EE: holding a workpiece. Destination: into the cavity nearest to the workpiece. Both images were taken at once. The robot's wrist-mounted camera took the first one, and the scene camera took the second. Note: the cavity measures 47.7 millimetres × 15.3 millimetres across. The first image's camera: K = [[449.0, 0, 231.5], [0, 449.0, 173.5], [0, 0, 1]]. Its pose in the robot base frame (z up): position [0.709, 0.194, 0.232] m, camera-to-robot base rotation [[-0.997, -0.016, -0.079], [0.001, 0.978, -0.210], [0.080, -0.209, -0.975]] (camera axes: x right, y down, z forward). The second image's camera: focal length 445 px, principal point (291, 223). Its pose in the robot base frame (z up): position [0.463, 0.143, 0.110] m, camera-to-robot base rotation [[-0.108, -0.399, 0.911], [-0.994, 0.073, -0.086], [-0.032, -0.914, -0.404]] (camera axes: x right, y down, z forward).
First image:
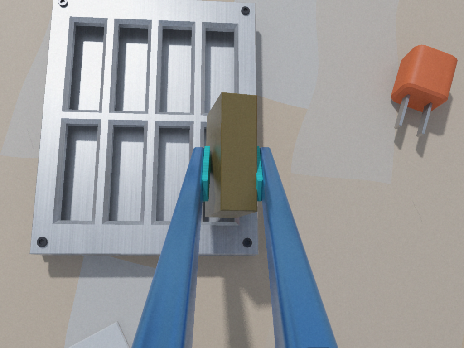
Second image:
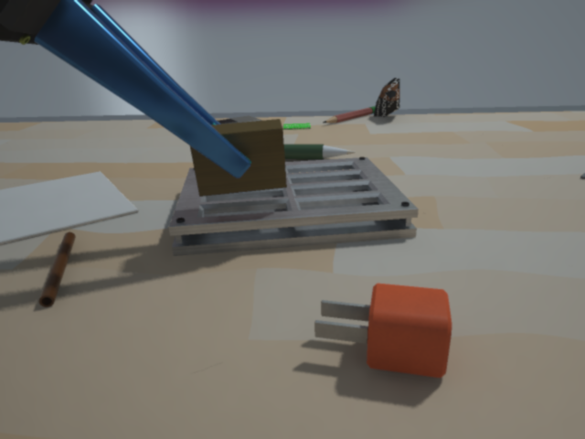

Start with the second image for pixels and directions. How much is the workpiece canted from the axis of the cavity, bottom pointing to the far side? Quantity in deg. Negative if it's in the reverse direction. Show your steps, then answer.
If it were straight, the workpiece would be seen about 71° from end-on
It's seen about 62° from end-on
Its back end leans 71 - 62 = 9° to the near side, so its bottom points to the far side
So: 9
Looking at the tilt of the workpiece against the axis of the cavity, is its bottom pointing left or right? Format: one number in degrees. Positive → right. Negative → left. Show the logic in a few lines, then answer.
Bottom at (243, 186)
30 mm back along its center line: (236, 134)
If it were straight, that would be at (238, 131)
The difference has a component of 2.5 px left
At about 1.94 px/mm, that's 2.5 / 1.94 = 1.3 mm
Its back end leans asin(1.3 / 30) = 2° that way, so its bottom points right
So: 2
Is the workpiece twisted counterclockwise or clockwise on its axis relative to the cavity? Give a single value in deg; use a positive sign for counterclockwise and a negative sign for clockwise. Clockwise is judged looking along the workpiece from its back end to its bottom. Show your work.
Across its bottom, its midline runs from (201, 190) to (284, 181)
Matched to the cavity, that would run from (201, 190) to (284, 181)
So it's rolled about 0°
So: 0
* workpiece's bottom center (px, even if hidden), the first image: (221, 166)
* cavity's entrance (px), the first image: (219, 172)
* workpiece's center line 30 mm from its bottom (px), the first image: (237, 152)
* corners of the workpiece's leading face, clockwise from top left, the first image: (207, 117), (236, 119), (235, 216), (205, 216)
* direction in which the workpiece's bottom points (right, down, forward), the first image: [-0.23, 0.17, 0.96]
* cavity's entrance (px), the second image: (244, 207)
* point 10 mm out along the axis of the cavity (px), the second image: (243, 190)
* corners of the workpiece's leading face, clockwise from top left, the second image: (201, 184), (283, 176), (286, 187), (200, 196)
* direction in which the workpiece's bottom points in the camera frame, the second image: [0.05, 0.84, 0.54]
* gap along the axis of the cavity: 12.7 mm
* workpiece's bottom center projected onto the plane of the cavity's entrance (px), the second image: (244, 207)
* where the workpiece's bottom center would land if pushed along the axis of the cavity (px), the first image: (219, 172)
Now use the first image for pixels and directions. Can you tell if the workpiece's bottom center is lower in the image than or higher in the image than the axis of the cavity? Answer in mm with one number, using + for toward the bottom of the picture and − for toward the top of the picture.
0.0
